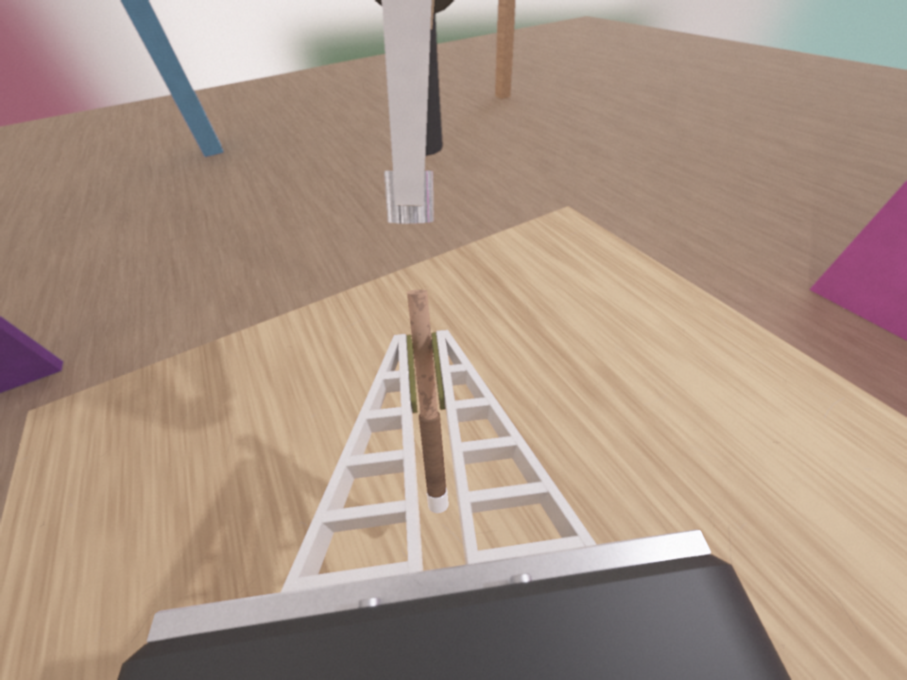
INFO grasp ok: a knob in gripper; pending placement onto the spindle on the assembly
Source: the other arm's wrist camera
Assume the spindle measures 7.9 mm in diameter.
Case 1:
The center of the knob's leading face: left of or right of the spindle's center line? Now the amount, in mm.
Right, 0.3 mm
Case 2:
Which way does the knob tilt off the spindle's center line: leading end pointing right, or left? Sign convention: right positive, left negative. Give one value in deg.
-3
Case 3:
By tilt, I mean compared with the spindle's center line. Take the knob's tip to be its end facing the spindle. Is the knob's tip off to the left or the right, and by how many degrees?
The left, 3°
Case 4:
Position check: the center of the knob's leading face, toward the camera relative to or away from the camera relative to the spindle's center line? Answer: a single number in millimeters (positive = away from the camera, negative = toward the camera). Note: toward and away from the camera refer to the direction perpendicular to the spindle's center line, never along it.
1.5
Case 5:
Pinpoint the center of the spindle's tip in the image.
(417, 291)
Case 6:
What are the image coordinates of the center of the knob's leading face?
(410, 221)
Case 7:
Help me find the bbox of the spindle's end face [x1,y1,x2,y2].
[406, 289, 427, 294]
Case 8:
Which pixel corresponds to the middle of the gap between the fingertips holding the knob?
(410, 206)
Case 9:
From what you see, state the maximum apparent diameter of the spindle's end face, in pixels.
20 px
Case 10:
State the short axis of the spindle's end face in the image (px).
5 px
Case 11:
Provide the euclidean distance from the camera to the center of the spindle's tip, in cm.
14.4 cm
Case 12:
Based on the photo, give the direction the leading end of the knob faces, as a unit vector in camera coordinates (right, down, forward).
[0.00, 0.92, 0.39]
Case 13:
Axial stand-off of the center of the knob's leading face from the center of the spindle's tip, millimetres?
25.9 mm
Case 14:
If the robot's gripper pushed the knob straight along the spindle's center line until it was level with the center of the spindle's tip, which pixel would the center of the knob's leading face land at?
(417, 290)
